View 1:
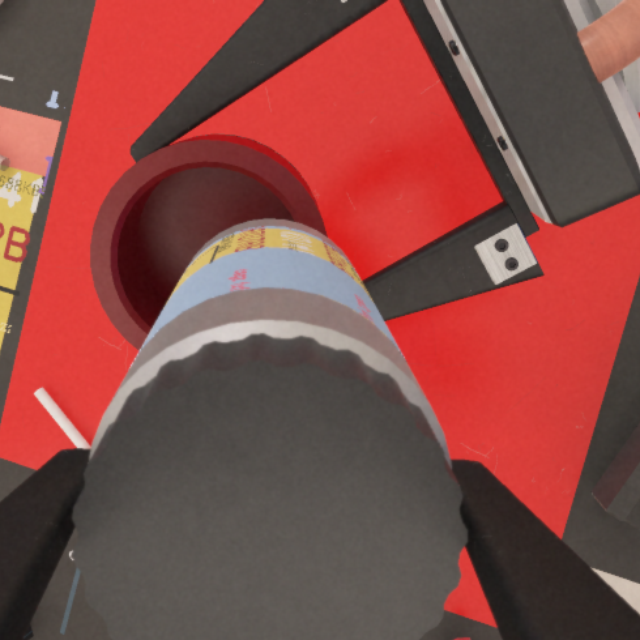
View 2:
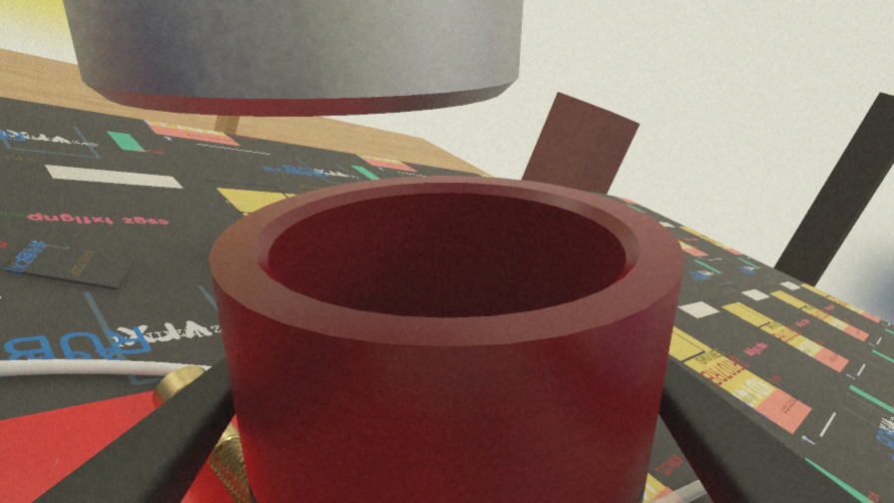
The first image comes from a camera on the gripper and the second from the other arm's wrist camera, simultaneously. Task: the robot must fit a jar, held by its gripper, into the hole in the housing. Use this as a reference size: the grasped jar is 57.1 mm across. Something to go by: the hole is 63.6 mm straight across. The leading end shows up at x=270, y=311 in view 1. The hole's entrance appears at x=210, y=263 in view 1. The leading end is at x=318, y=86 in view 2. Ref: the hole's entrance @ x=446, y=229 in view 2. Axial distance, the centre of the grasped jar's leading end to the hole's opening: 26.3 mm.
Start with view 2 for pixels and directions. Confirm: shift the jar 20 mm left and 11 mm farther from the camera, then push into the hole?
Not yet. That move goes the wrong way. Move the jar 20 mm right and 11 mm farther from the camera. Then guide it straight in.
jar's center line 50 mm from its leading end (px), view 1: x=270, y=365
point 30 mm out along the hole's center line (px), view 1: x=200, y=285
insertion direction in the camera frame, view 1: [0.01, -0.30, 0.95]
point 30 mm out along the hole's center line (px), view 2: x=446, y=55
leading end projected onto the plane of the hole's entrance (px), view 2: x=332, y=255
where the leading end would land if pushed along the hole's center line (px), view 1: x=271, y=289
